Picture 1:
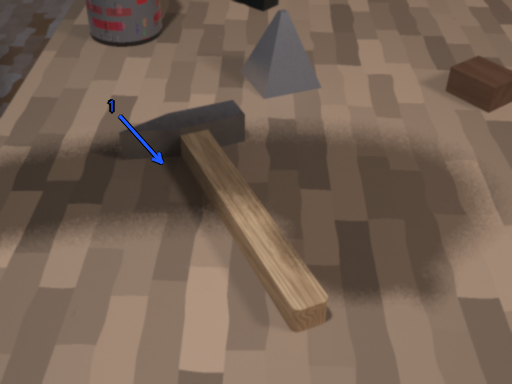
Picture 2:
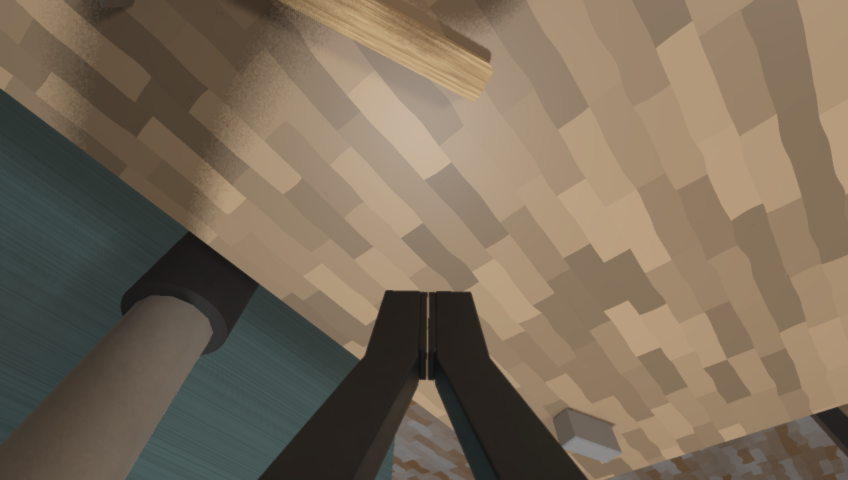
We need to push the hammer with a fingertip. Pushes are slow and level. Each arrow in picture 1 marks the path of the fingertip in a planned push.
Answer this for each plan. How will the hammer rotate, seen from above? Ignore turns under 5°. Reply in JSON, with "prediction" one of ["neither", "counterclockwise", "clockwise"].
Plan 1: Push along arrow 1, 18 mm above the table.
{"prediction": "counterclockwise"}
